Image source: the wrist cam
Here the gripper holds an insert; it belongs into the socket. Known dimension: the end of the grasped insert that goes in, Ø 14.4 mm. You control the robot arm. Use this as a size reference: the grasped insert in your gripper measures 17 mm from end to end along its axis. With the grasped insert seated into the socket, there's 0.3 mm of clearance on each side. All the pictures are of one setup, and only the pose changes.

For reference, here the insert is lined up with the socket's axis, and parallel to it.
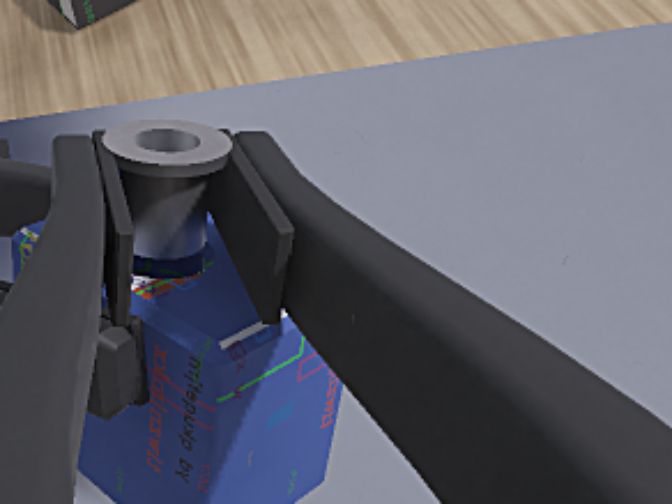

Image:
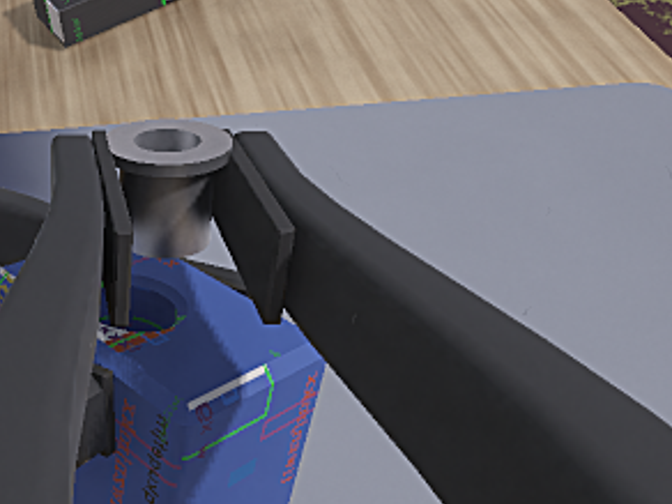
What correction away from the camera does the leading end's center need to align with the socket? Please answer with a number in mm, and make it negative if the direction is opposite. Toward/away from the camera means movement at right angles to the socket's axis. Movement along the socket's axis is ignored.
-3.0

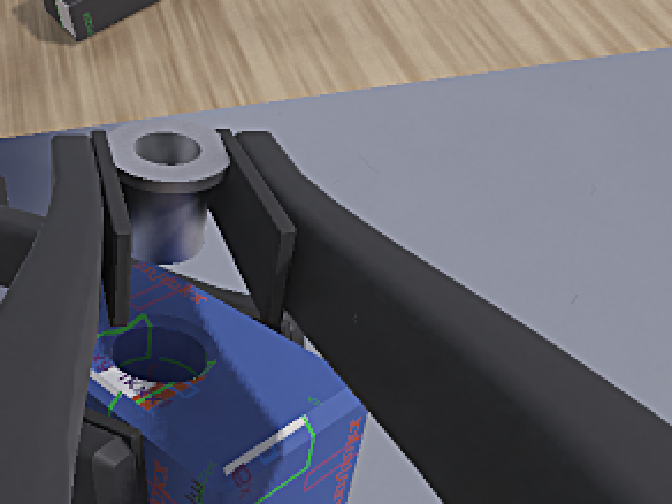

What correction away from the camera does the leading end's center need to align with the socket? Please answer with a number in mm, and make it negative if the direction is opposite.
-13.3

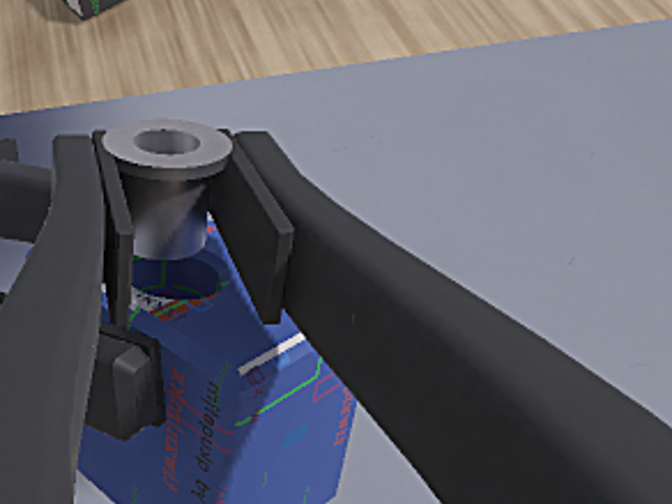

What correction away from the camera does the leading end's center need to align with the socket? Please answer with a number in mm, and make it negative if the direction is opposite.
-0.9

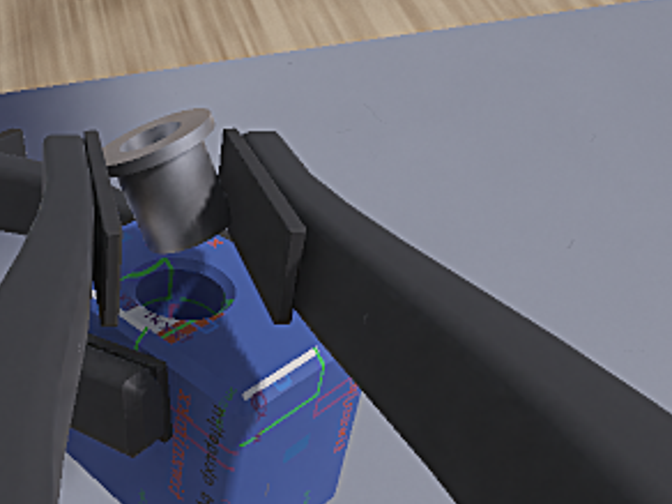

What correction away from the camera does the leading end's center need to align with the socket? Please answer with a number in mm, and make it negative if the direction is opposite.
+1.8
